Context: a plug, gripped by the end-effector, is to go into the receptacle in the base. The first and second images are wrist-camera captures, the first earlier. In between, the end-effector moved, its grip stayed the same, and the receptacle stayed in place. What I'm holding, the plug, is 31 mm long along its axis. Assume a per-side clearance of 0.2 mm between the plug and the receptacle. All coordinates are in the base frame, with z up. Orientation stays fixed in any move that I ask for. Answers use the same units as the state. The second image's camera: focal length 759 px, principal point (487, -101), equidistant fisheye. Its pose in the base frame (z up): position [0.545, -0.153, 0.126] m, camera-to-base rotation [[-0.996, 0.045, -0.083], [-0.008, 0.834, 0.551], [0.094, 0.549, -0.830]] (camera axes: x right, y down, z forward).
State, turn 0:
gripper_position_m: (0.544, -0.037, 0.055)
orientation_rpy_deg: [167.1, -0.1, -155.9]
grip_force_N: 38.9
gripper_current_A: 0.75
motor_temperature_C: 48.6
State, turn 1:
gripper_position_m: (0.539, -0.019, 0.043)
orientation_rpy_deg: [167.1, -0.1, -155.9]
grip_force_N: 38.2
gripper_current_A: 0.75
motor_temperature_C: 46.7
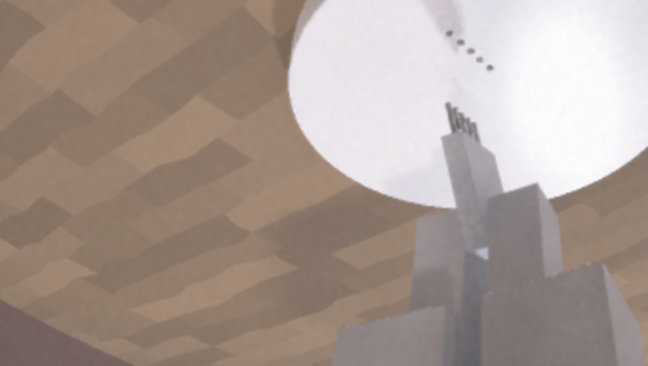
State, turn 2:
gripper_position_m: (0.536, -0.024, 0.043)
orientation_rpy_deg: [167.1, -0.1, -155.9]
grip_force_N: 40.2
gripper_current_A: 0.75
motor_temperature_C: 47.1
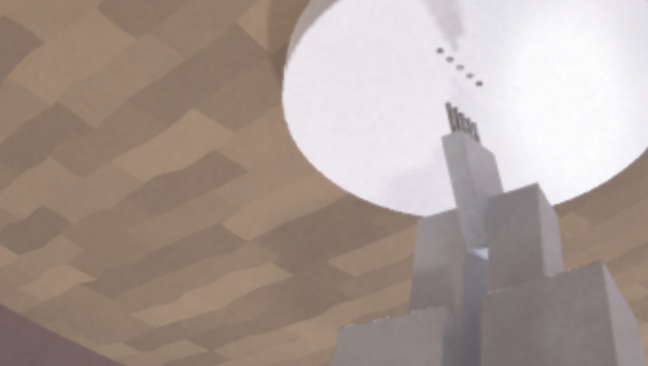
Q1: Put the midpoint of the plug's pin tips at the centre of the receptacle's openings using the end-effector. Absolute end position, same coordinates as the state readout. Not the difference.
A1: (0.535, -0.025, 0.030)
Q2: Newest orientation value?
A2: [167.1, -0.1, -155.9]
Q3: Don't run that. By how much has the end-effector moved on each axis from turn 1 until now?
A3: (-0.003, -0.005, 0.000)
